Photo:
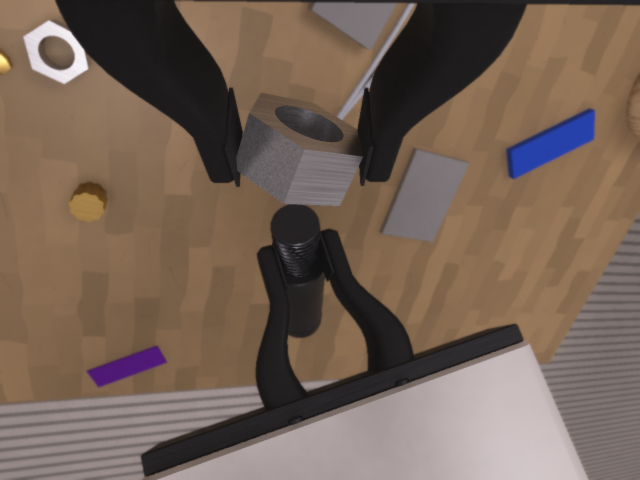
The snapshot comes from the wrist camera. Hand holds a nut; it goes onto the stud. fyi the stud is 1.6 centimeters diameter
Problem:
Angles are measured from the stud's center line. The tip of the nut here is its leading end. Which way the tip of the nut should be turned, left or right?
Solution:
It should be turned to the right.

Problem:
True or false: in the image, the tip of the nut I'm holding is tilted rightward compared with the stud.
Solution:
False

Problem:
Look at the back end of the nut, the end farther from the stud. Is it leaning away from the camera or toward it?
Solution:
Away

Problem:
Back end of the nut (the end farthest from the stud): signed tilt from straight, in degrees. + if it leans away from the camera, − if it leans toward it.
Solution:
25°

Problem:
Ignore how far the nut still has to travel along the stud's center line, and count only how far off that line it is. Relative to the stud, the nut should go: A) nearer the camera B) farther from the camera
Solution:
B

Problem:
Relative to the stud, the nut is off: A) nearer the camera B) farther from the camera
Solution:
A

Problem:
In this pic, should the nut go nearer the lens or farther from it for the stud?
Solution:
Farther
